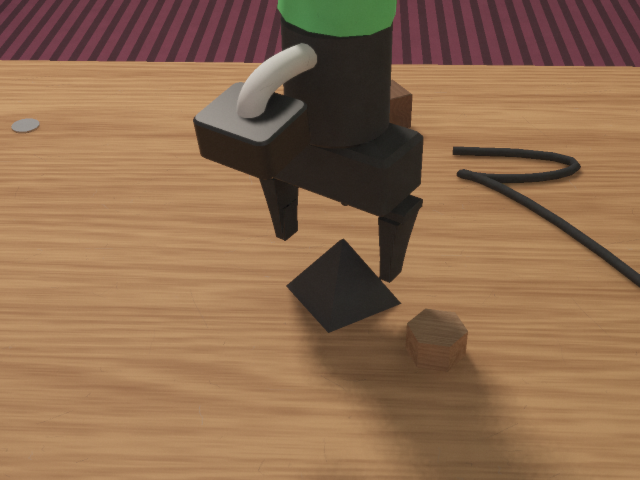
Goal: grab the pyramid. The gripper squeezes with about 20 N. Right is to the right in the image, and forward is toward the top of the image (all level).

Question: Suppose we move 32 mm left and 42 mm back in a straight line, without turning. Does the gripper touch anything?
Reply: No
